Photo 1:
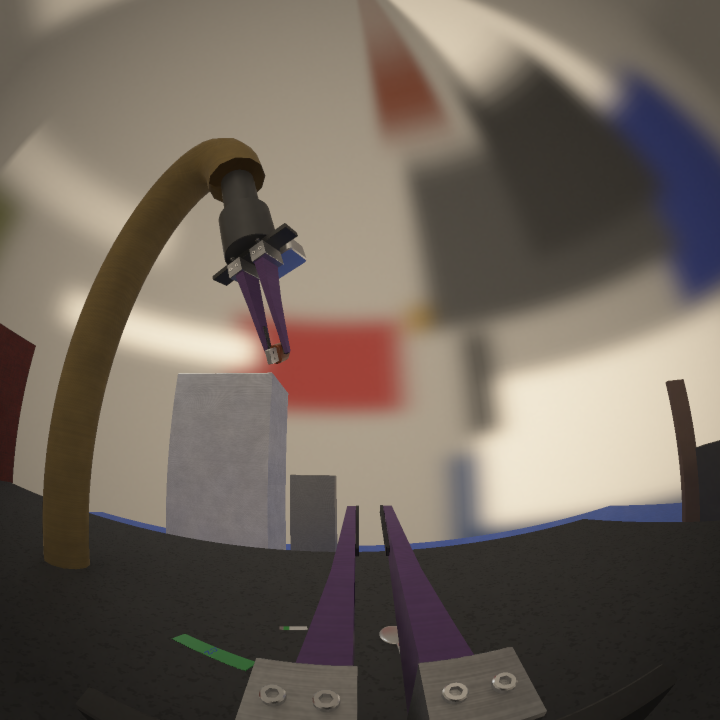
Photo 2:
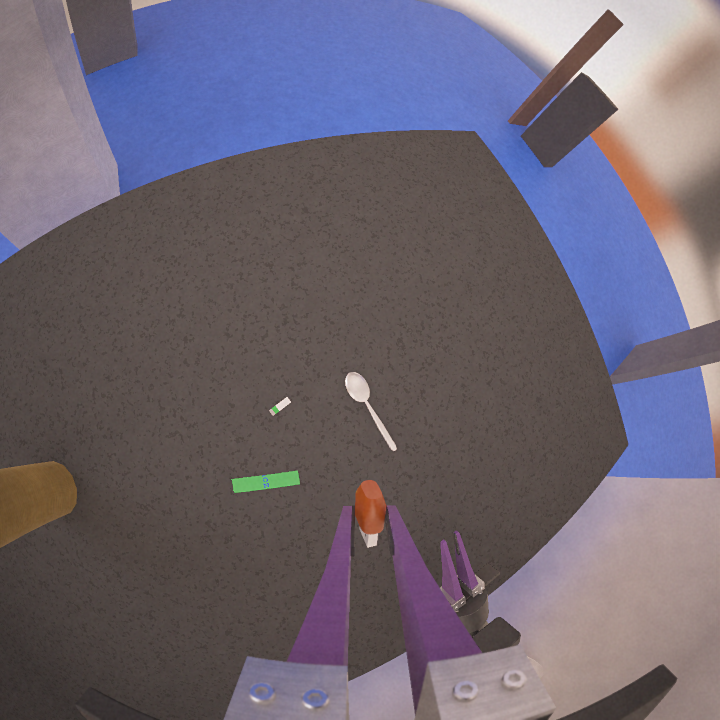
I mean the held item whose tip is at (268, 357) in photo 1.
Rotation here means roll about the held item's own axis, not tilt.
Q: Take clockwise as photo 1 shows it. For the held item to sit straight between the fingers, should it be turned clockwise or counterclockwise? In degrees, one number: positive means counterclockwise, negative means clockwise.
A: 17

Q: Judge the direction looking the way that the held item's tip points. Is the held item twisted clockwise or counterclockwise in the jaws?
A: Counterclockwise

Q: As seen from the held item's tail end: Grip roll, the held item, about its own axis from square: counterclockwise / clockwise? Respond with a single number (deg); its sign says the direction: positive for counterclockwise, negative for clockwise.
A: 17

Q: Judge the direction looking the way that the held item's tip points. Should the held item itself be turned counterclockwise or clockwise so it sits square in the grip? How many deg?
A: 17° clockwise
